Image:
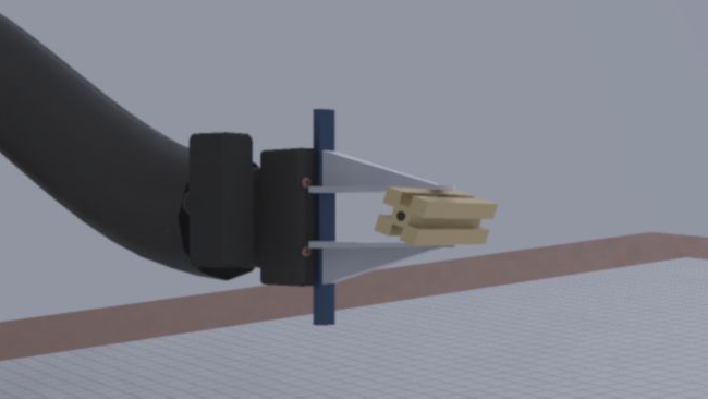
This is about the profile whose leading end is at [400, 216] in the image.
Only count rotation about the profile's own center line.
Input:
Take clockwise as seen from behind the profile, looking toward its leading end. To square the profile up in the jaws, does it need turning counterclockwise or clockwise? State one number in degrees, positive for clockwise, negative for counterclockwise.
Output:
19
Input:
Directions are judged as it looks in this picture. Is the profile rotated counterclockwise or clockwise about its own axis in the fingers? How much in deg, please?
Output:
19° clockwise
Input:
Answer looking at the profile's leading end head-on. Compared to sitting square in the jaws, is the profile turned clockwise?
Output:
Yes
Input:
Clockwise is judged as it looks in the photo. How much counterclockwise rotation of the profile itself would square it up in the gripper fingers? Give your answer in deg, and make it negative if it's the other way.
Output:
19
